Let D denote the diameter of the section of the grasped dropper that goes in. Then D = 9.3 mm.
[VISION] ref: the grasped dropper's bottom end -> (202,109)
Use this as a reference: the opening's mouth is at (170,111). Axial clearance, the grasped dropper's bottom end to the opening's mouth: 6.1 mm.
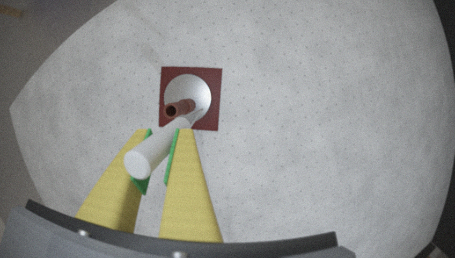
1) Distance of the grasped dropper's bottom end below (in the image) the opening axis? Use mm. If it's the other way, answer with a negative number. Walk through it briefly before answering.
Leading end at (202,109), opening at (170,111)
Gap along the axis ≈ 6.1 mm
Pushed straight in, it lands at (203,108)
Its miss has a component of 1.8 px up in the image
Scale that way ≈ 1.13 px/mm
Offset = 1.8 / 1.13 = 1.6 mm
So: -1.6
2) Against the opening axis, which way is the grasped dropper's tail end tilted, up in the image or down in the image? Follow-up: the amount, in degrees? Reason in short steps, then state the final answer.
Leading end at (202,109)
50 mm back along its center line: (182,125)
If it were straight, that would be at (191,116)
The difference has a component of 9.9 px down in the image
At about 1.7 px/mm, that's 9.9 / 1.7 = 5.8 mm
Its tail end leans asin(5.8 / 50) = 7° that way, so its leading end points up in the image
So: Down, 7 degrees
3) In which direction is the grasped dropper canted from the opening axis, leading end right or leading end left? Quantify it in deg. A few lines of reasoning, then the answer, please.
Leading end at (202,109)
50 mm back along its center line: (182,125)
If it were straight, that would be at (191,116)
The difference has a component of 9.5 px left
At about 1.66 px/mm, that's 9.5 / 1.66 = 5.7 mm
Its tail end leans asin(5.7 / 50) = 7° that way, so its leading end points right
So: Right, 7 degrees
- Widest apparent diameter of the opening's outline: 11 px
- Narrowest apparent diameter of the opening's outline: 11 px
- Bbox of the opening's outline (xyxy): [165, 105, 176, 116]
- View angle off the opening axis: 18 degrees
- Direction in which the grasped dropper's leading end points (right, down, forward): [0.11, -0.30, 0.95]
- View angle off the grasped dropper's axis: 18 degrees
